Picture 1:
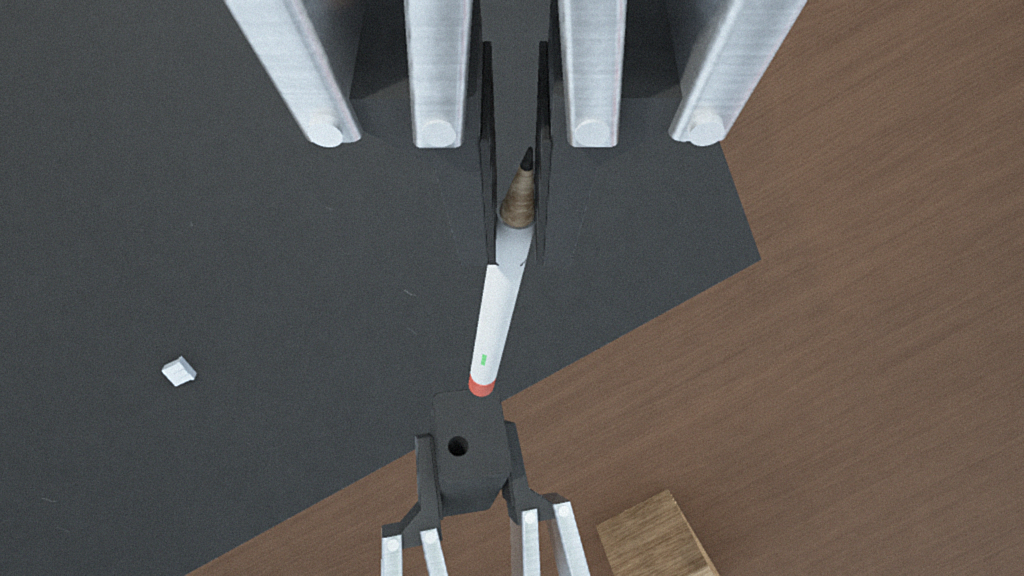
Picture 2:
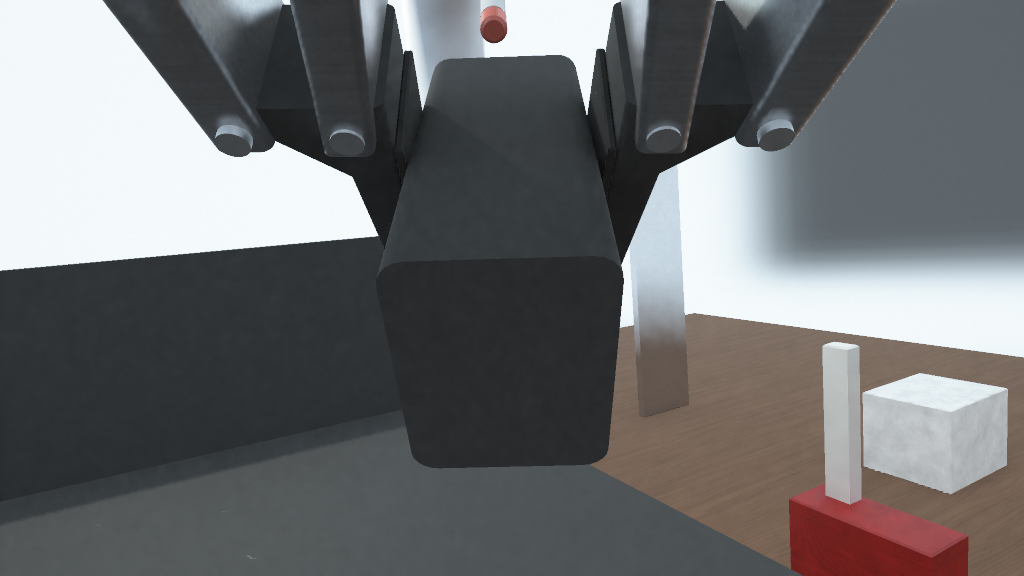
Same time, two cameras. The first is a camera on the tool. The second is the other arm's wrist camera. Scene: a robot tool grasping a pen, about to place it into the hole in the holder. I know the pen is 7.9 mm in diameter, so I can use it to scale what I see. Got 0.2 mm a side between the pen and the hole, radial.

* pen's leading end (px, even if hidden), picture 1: (481, 385)
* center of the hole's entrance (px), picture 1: (458, 446)
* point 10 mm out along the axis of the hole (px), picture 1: (460, 438)
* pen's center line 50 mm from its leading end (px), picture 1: (496, 312)
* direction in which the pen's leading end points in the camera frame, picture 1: [-0.12, 0.49, 0.86]
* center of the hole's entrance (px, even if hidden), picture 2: (476, 124)
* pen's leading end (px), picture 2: (493, 30)
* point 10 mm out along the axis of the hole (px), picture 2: (478, 105)
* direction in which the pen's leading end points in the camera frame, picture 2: [0.03, 0.62, -0.78]
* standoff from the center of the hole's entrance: 64.5 mm
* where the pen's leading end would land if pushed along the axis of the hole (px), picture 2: (487, 123)
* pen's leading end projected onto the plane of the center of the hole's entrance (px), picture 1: (463, 445)

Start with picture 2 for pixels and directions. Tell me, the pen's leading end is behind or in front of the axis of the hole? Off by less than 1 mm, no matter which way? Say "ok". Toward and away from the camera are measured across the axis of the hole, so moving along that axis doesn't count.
ok

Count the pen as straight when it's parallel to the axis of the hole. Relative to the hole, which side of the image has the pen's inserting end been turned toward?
Right

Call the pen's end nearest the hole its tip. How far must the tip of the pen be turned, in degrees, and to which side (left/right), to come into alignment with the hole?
2 degrees, left

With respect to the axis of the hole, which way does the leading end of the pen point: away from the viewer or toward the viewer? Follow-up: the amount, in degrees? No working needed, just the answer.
0°

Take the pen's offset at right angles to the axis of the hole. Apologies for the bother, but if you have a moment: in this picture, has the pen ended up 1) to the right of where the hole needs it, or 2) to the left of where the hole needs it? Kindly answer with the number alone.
1

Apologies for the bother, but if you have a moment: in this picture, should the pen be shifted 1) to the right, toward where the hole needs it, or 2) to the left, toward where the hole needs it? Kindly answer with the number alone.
2

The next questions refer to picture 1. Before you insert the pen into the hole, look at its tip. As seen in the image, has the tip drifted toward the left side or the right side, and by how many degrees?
The right side, 2 degrees
